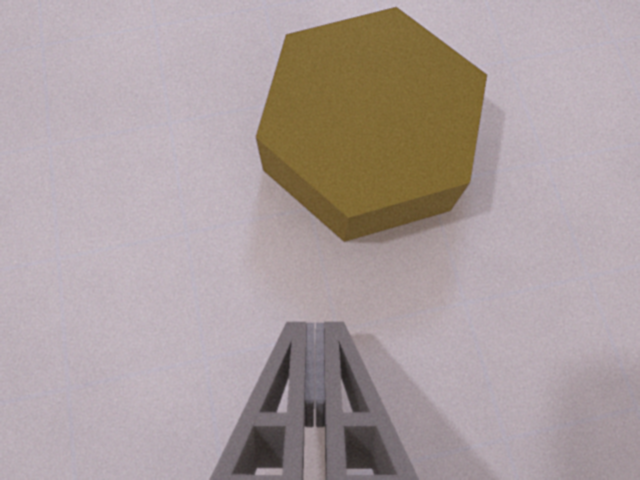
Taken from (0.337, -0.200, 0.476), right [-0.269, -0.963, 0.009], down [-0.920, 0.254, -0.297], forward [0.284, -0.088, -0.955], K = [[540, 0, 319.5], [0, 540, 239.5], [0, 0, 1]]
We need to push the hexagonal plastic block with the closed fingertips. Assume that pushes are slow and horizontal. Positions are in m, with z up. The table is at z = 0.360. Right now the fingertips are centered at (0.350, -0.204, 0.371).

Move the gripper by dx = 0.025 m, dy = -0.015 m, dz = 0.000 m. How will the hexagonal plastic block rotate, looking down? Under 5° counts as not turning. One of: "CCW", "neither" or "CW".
neither

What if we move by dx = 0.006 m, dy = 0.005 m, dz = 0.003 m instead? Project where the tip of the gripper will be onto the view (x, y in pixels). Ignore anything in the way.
(282, 305)

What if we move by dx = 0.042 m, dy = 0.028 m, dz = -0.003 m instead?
(139, 185)

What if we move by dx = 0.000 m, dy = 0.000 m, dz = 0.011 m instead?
(315, 325)

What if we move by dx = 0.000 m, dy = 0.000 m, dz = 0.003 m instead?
(315, 332)
